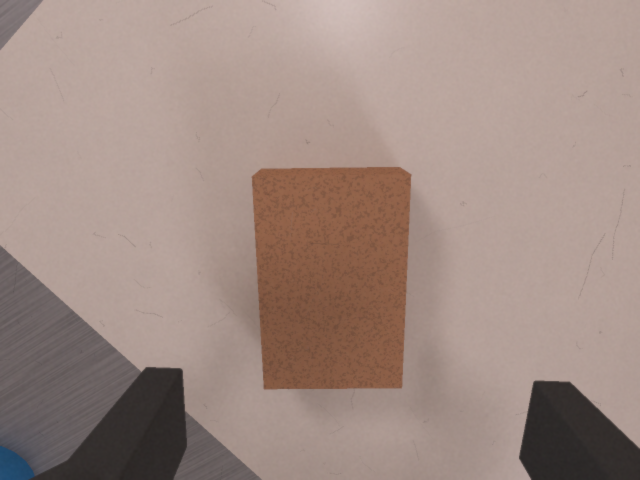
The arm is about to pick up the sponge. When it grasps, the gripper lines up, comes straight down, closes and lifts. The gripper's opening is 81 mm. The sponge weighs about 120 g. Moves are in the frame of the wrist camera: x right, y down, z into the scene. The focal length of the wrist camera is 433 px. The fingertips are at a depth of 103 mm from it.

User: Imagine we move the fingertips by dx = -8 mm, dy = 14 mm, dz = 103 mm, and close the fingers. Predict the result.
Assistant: It's held firmly, and lifts cleanly.
